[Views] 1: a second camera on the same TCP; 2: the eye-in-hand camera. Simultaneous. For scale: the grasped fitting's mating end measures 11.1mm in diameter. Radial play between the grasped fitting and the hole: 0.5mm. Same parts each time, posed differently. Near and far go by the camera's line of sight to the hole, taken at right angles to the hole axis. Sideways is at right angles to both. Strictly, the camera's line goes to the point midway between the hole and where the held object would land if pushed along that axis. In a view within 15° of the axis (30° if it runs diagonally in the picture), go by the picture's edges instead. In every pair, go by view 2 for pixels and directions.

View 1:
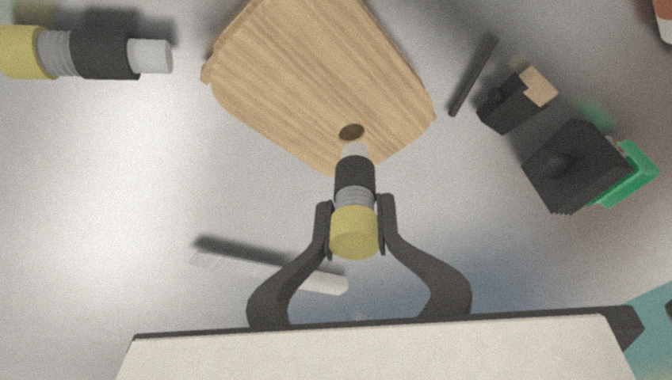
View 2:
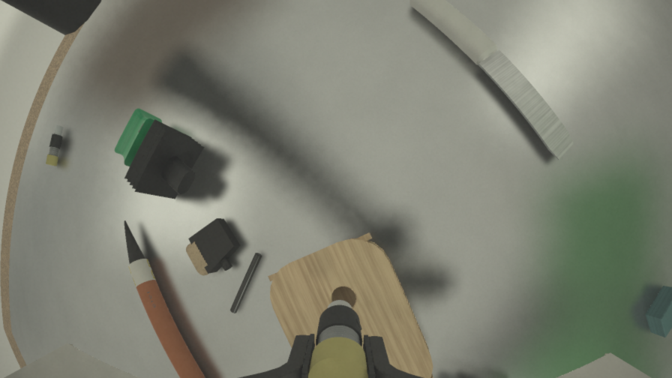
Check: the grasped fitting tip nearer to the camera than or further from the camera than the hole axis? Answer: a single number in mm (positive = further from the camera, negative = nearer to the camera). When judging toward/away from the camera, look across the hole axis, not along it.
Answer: 1.8
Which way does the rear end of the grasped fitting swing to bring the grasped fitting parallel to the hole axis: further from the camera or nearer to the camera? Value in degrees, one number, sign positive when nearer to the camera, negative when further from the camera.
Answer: 2
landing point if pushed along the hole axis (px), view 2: [344, 303]

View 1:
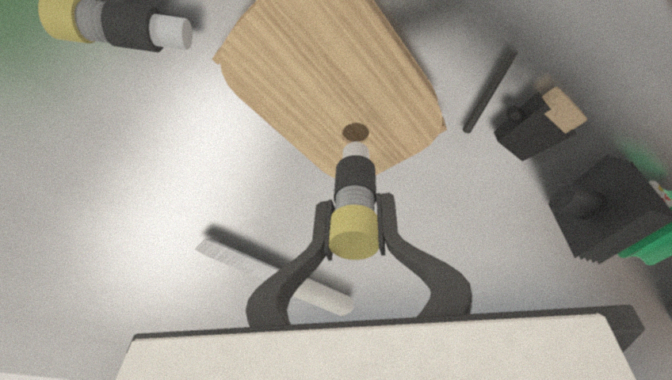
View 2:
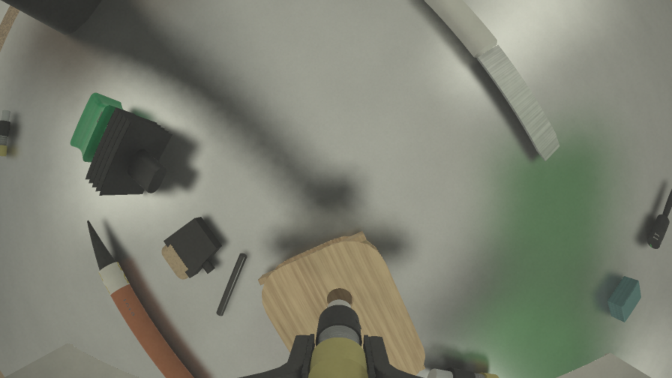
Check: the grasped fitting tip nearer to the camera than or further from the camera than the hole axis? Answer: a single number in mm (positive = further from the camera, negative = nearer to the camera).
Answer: 0.0
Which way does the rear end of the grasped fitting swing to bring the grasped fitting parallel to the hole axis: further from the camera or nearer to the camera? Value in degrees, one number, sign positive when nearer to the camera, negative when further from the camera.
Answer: 0
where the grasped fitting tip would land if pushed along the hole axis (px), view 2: [339, 300]
